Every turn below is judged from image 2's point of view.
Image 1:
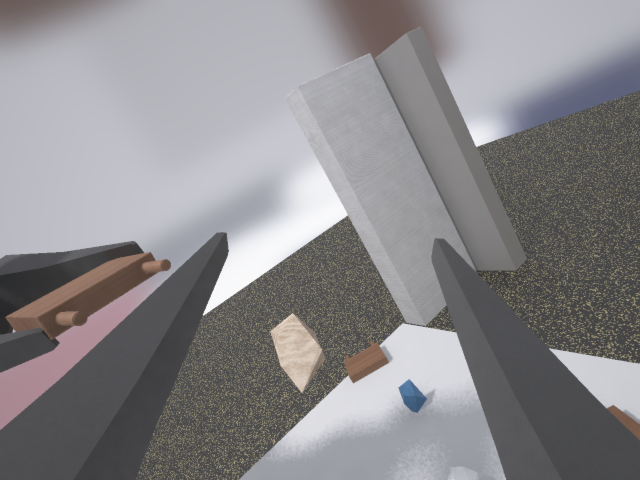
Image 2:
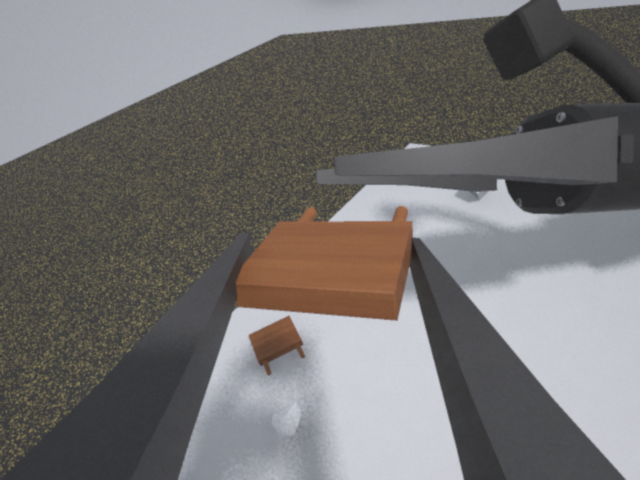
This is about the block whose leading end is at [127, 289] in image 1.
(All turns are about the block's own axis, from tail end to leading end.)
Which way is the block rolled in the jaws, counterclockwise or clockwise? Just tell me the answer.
Counterclockwise
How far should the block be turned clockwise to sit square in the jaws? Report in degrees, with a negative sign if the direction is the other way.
+10
